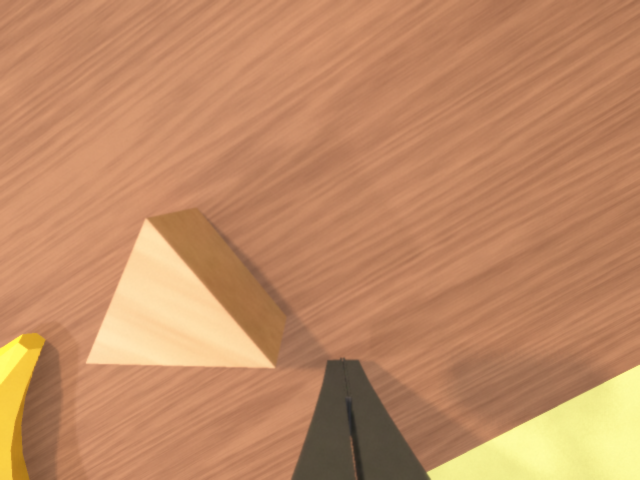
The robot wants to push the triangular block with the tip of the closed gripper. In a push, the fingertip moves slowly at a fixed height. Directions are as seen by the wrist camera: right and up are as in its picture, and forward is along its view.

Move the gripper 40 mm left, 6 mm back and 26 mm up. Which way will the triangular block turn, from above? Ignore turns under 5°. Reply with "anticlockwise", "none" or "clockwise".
anticlockwise
